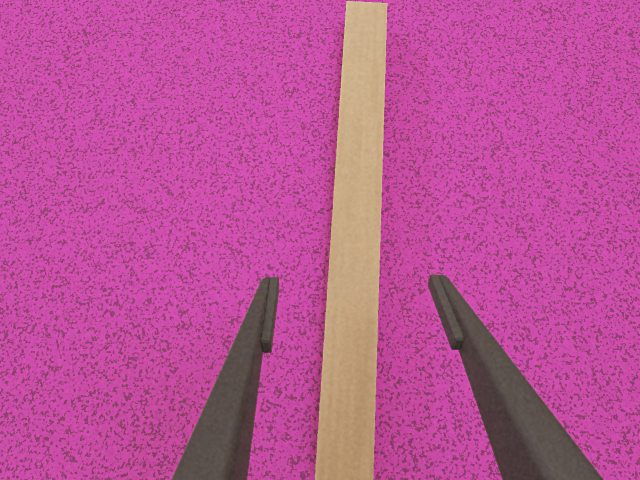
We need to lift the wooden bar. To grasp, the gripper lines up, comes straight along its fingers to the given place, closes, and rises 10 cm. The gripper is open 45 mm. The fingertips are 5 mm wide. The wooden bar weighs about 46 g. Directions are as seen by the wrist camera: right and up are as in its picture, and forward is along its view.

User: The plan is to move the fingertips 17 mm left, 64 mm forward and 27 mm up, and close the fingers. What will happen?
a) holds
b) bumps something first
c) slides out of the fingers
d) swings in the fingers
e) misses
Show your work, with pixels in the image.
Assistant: Open fingertips: (258, 210) and (352, 209)
Their height above the table: 8 mm
Way in: a finger hits the wooden bar at (356, 227).
Answer: b

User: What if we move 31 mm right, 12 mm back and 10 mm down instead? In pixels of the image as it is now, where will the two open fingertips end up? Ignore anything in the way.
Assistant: (391, 323) and (558, 320)

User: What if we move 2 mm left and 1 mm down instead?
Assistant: (271, 285) and (420, 282)

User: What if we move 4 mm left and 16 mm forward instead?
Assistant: (271, 276) and (401, 274)

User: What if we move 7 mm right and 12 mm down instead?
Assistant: (301, 320) and (450, 318)

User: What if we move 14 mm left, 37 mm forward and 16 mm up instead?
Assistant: (254, 231) and (366, 230)

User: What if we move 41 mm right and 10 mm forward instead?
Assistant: (407, 278) and (544, 276)

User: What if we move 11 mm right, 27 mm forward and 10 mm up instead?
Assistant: (316, 247) and (436, 245)

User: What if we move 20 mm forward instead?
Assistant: (285, 275) and (411, 273)
